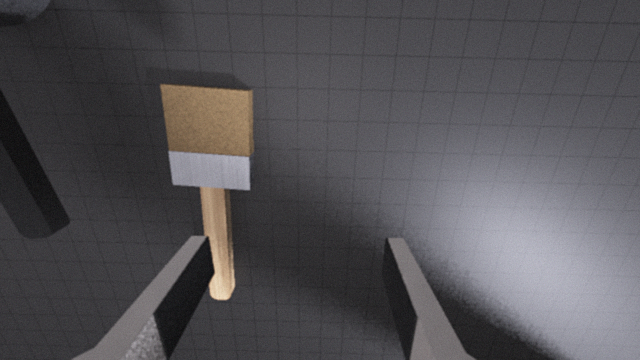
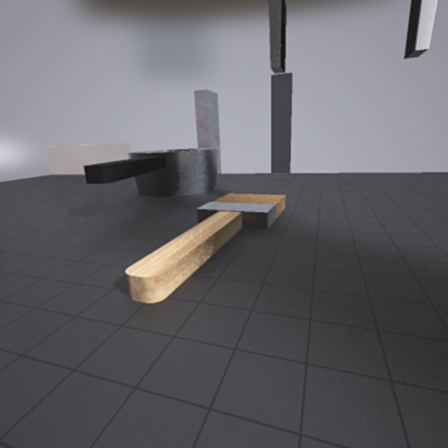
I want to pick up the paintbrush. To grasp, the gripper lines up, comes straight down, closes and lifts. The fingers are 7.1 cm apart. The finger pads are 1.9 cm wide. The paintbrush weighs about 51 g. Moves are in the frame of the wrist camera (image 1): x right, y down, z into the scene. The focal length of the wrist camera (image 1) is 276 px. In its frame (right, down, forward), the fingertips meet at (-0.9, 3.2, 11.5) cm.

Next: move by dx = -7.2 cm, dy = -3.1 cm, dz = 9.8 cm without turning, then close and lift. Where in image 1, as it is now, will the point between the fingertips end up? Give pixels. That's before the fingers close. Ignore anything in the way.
(213, 180)

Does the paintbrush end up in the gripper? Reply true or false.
true
